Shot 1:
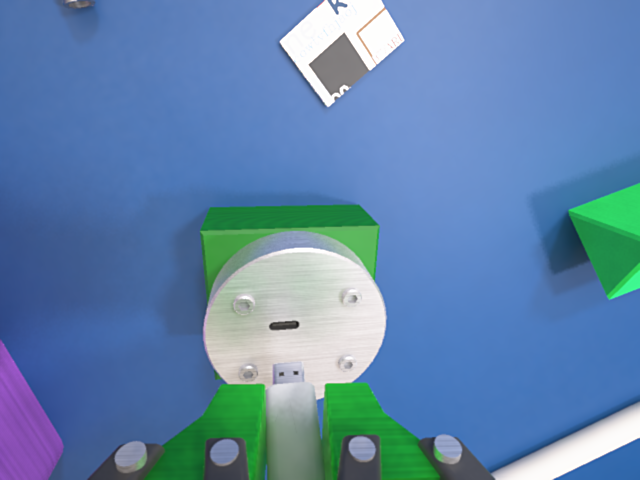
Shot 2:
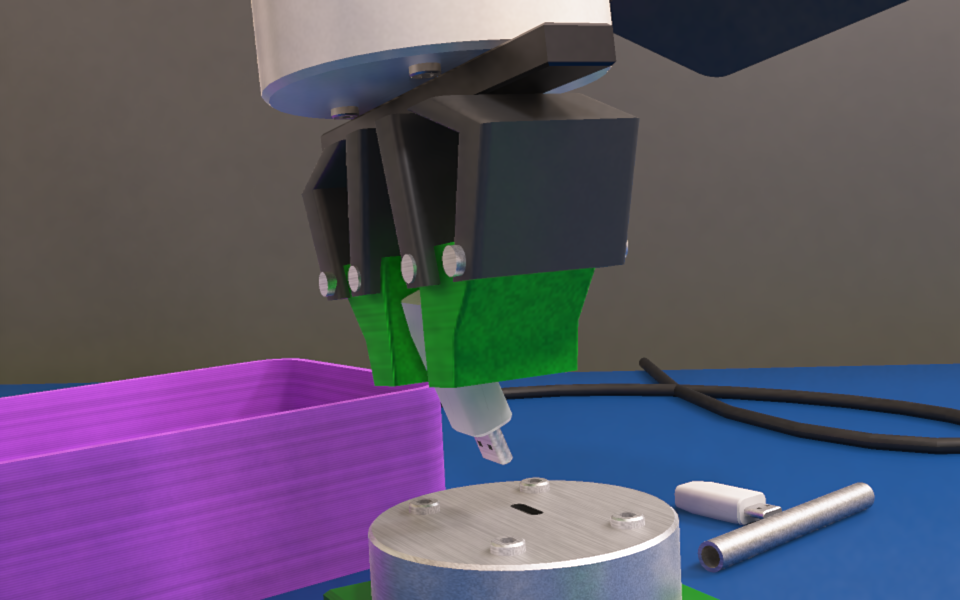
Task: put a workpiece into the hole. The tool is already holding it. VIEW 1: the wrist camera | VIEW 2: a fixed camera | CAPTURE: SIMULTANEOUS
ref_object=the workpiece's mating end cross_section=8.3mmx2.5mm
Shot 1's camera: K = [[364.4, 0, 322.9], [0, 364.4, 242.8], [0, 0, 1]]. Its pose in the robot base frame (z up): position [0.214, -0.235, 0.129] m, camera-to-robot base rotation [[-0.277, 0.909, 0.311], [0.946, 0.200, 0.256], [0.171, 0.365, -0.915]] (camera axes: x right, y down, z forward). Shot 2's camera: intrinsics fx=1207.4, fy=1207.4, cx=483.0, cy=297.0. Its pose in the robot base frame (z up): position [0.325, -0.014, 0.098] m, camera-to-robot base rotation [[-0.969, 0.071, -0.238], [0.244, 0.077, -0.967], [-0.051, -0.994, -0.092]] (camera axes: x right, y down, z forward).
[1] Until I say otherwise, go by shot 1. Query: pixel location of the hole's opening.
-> (284, 325)

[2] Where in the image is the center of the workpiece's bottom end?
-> (287, 363)

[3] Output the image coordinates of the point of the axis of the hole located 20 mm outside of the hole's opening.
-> (290, 374)

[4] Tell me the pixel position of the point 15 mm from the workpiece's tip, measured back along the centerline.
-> (292, 423)

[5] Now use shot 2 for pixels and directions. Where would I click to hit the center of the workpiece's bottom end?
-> (498, 458)

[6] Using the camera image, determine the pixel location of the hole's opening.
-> (526, 509)

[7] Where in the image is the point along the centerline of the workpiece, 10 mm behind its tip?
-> (476, 408)

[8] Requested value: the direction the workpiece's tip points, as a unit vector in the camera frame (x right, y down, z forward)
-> [0.38, 0.89, 0.26]

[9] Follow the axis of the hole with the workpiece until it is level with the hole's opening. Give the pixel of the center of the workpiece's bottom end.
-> (501, 514)

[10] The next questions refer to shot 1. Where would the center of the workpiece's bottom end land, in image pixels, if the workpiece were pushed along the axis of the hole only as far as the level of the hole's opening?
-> (284, 340)

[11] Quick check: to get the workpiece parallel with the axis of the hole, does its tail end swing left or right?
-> Right

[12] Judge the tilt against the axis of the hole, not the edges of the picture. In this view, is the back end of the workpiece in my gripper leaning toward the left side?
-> Yes

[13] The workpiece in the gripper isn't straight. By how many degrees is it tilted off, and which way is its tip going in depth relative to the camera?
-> 22°, tip toward the camera

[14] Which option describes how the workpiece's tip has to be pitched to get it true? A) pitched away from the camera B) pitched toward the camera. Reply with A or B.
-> A

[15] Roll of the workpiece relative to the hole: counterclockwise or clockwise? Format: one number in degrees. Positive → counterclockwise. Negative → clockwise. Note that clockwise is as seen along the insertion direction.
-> -1

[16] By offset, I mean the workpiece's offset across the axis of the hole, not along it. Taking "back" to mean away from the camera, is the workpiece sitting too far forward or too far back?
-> too far back

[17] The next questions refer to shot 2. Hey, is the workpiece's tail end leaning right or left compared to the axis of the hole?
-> Left
